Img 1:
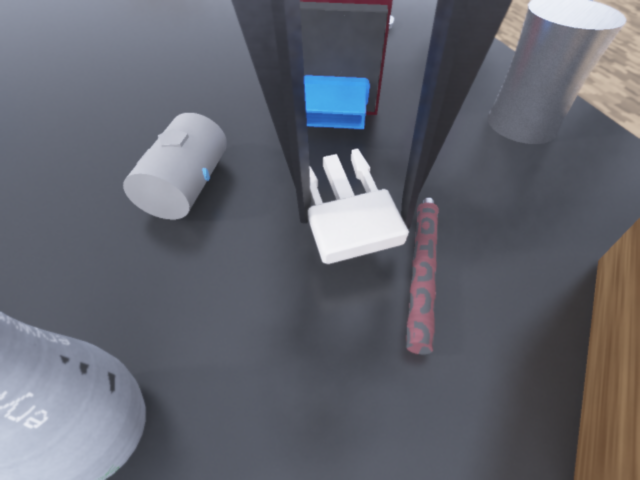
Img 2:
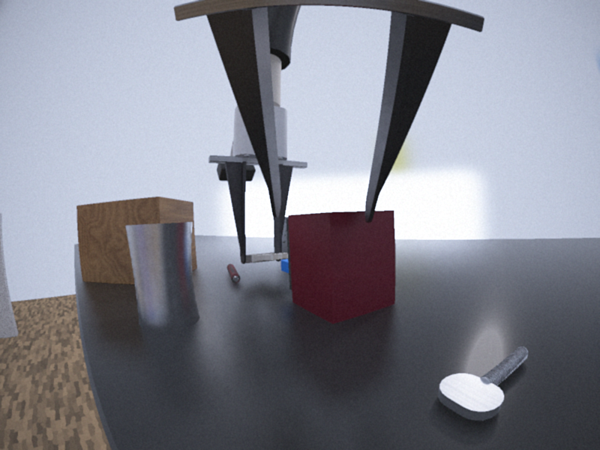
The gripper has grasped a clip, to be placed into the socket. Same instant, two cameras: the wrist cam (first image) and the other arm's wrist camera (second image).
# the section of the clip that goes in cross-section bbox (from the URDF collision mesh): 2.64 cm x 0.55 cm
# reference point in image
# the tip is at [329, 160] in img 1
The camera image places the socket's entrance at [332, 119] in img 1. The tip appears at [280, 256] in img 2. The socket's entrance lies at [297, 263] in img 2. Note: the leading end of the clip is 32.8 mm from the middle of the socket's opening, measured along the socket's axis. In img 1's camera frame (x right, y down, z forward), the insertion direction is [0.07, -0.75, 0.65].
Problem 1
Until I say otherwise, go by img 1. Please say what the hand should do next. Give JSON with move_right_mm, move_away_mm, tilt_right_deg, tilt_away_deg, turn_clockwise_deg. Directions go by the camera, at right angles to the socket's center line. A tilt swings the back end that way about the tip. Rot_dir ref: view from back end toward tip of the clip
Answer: {"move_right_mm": -0.4, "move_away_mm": 2.3, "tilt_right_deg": -20, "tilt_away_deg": -6, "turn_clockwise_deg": 2}

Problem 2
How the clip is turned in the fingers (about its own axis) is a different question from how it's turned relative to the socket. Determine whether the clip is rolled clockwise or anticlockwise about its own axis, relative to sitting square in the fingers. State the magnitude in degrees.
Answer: clockwise, 2°
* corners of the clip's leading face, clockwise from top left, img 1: [300, 161], [358, 148], [357, 158], [301, 171]
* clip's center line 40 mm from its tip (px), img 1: [363, 241]
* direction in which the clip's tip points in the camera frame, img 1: [-0.28, -0.80, 0.53]
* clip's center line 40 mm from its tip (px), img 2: [253, 258]
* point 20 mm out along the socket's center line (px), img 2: [286, 260]
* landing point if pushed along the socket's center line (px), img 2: [296, 260]
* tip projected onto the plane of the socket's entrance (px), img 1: [333, 115]
